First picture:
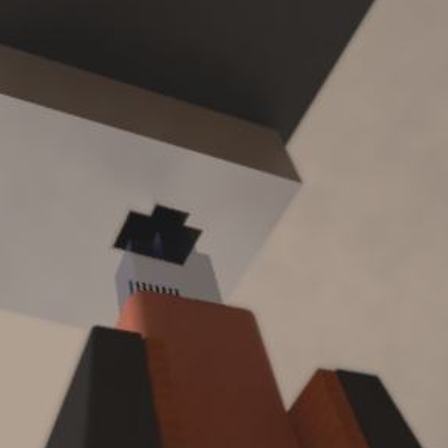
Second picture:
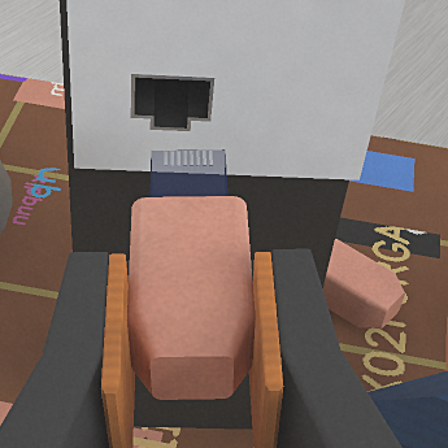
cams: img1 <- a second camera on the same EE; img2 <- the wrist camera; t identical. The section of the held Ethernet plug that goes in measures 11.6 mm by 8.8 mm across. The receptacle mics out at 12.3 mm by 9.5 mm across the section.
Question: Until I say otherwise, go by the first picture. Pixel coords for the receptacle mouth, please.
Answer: (157, 238)
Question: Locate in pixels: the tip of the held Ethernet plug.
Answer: (161, 264)
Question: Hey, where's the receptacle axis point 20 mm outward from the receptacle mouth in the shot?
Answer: (175, 323)
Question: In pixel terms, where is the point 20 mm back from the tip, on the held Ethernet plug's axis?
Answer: (181, 365)
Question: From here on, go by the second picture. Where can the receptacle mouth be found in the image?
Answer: (171, 98)
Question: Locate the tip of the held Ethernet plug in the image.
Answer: (188, 165)
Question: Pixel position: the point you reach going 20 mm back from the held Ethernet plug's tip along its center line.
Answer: (190, 253)
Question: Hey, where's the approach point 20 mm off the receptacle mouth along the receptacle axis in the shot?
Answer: (171, 176)
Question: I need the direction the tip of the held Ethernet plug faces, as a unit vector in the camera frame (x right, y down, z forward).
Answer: [-0.02, -0.76, 0.65]
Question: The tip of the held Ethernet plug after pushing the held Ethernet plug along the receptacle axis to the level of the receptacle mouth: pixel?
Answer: (187, 118)
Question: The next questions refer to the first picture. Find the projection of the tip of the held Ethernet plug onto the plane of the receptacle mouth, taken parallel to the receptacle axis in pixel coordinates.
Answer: (150, 214)
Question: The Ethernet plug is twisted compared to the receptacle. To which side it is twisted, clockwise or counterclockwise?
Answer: Counterclockwise
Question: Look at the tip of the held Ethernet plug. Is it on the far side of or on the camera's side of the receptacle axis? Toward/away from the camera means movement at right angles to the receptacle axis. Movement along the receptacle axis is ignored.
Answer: camera's side
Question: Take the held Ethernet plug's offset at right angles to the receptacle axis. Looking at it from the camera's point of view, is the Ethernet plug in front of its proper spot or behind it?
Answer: front
